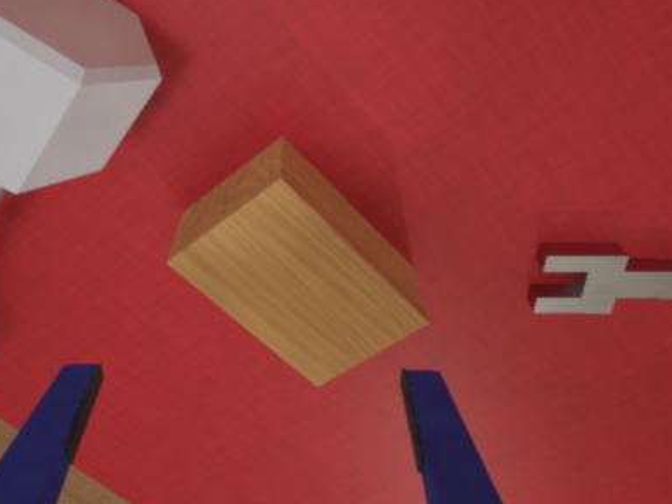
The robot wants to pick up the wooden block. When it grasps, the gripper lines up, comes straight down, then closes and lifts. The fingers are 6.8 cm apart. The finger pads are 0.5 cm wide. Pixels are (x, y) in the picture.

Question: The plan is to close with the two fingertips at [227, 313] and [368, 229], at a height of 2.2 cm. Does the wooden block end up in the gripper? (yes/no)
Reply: yes
